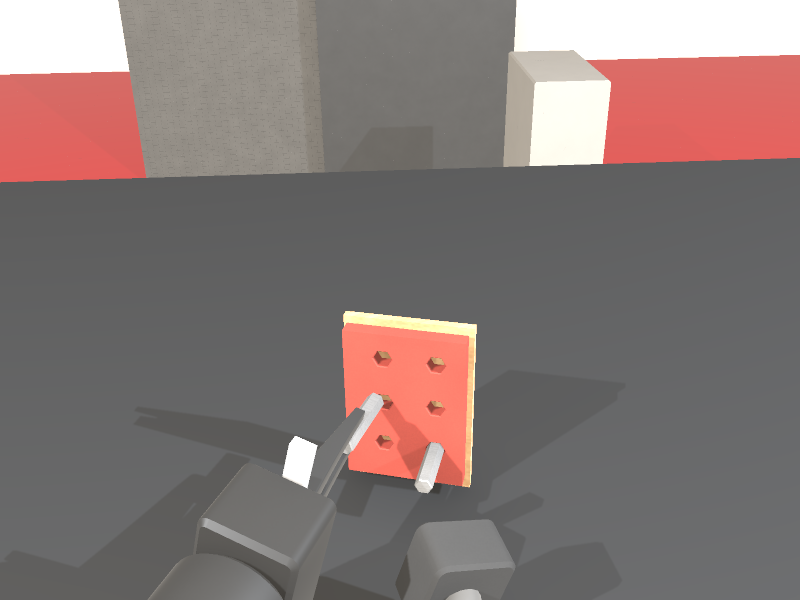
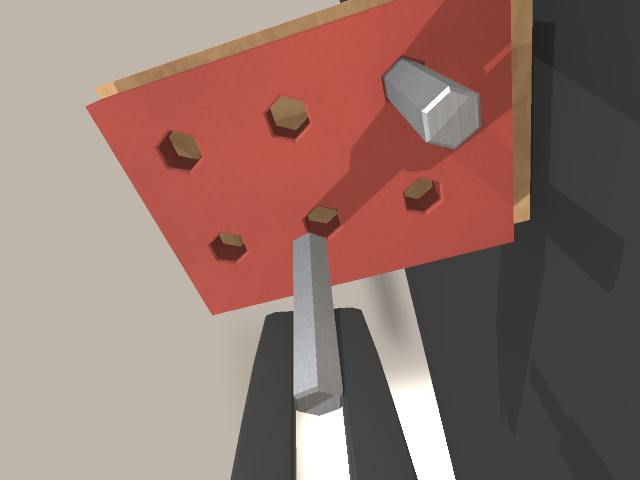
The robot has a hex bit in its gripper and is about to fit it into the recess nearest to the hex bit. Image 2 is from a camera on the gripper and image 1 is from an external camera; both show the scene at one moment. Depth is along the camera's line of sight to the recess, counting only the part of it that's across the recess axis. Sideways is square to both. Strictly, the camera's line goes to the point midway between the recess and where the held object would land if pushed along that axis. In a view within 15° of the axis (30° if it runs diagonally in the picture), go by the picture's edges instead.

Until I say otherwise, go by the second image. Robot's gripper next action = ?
Swing the hex bit's back end 6° towards the camera, pivoting on its tip. Turn it 14° counterclockwise, as seen from its back end. Shift the hex bit 3.2 mm right and 3.3 mm towards the camera. Then slide it straight in.
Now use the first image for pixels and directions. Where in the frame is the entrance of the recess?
x=383, y=402
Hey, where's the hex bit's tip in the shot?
x=376, y=399
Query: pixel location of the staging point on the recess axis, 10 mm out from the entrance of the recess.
x=377, y=414
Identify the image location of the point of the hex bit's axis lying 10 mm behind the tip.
x=367, y=411
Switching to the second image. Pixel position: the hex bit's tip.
x=309, y=245
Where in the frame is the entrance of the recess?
x=322, y=223
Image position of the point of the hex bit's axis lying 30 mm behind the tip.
x=316, y=360
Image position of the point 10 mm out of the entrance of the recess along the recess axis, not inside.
x=324, y=246
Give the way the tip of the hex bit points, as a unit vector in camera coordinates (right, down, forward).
[-0.06, -0.62, 0.78]
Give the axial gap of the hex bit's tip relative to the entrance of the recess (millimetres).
4.2 mm
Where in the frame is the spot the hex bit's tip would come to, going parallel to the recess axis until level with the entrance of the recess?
x=309, y=236
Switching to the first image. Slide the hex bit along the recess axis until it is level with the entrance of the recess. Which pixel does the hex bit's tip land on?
x=378, y=394
